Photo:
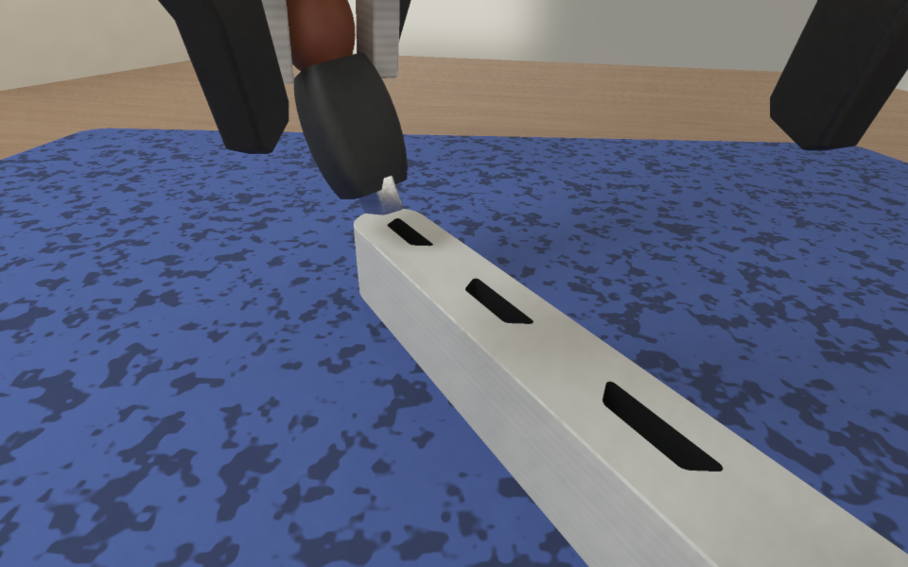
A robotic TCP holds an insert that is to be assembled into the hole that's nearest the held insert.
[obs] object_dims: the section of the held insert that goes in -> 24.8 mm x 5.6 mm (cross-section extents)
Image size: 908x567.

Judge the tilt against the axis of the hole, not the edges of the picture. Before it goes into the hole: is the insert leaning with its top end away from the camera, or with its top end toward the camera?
away
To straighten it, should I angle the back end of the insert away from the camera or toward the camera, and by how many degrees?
Toward the camera, 13 degrees
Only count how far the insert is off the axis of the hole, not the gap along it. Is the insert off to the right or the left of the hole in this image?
The left
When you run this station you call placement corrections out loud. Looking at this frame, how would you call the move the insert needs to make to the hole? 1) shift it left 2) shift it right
2
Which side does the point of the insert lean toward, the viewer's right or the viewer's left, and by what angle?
The viewer's right, 17°
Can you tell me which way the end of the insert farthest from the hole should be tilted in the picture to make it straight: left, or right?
Right
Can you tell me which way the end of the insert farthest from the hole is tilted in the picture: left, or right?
Left
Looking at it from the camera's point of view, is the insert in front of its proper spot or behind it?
front
